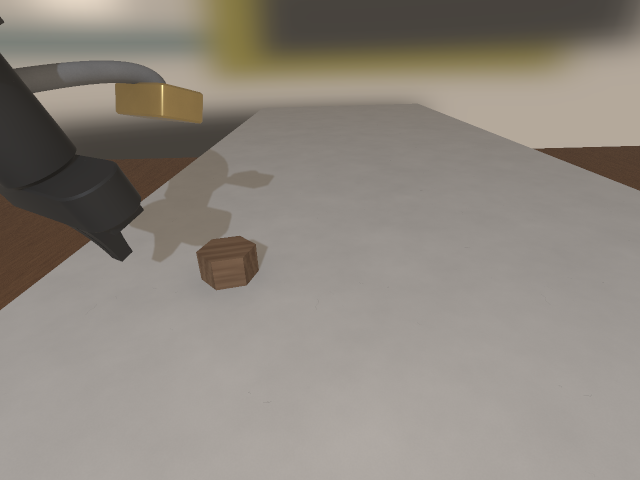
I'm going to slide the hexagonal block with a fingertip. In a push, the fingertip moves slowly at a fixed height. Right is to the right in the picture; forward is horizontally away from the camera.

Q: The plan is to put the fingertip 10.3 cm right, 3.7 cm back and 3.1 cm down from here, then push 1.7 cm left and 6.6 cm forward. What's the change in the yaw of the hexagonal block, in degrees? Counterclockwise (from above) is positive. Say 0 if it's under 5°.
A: 28
